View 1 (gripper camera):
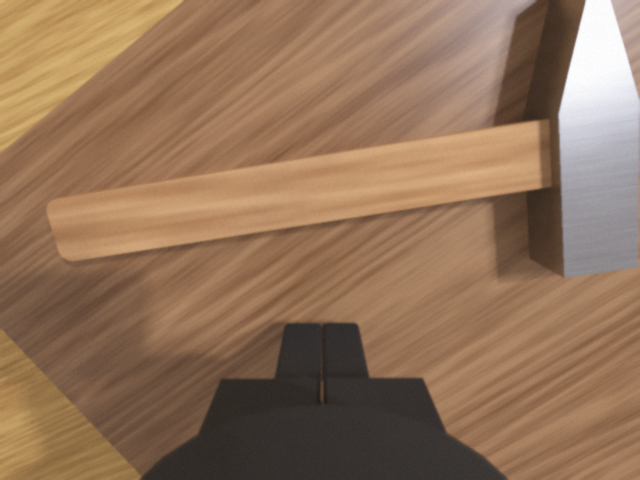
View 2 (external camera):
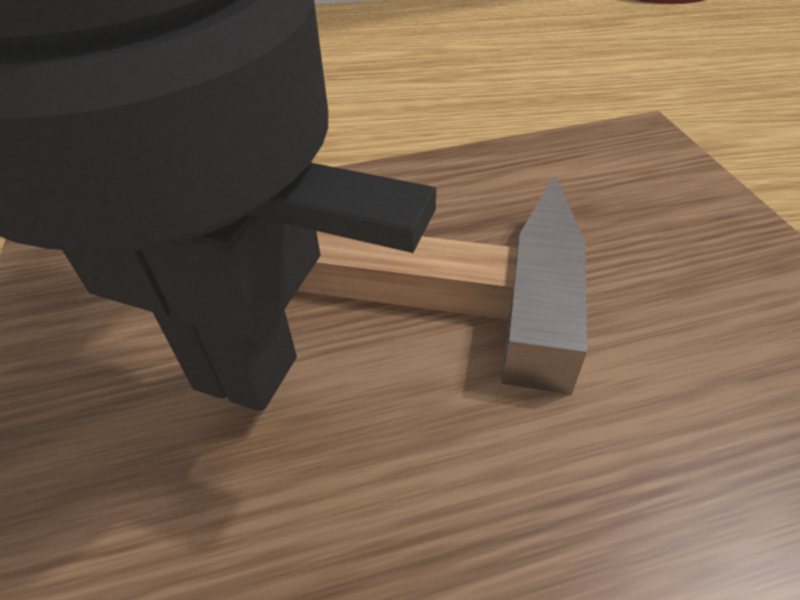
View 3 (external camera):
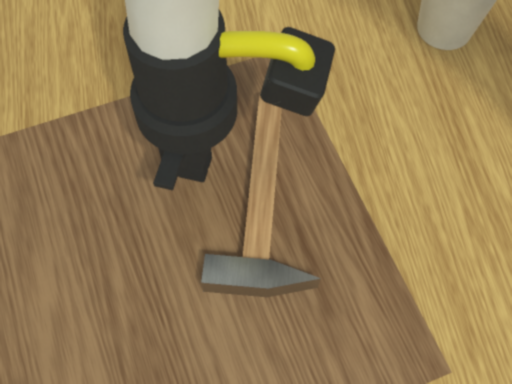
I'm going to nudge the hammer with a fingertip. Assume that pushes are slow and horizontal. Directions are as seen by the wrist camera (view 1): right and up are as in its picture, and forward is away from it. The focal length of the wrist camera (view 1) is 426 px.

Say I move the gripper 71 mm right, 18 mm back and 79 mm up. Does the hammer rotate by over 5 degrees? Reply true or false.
true

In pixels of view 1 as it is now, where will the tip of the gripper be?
(567, 92)

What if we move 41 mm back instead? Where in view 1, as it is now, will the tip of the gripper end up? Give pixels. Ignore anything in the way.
(322, 395)

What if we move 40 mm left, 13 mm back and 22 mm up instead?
(189, 288)
